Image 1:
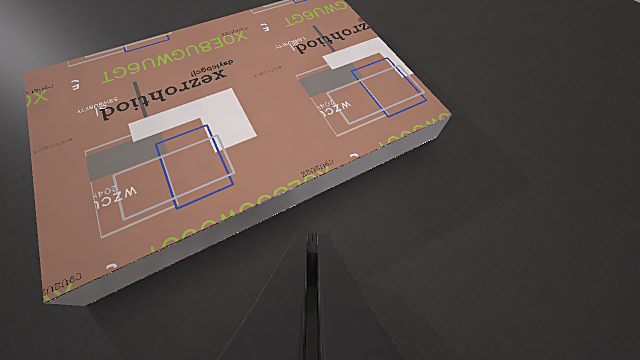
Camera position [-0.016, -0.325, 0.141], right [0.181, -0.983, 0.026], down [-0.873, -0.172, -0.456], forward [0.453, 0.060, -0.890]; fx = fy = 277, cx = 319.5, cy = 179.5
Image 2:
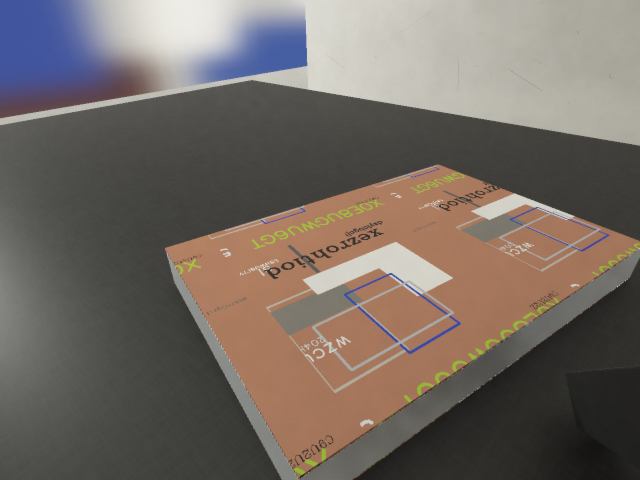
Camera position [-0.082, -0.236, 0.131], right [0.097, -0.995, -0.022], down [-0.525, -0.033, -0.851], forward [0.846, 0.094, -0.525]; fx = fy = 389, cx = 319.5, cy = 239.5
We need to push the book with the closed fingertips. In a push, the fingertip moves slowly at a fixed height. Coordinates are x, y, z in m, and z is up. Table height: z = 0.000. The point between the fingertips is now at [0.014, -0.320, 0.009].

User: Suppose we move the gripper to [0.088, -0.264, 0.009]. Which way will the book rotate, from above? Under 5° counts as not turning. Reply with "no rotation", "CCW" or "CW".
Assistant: no rotation
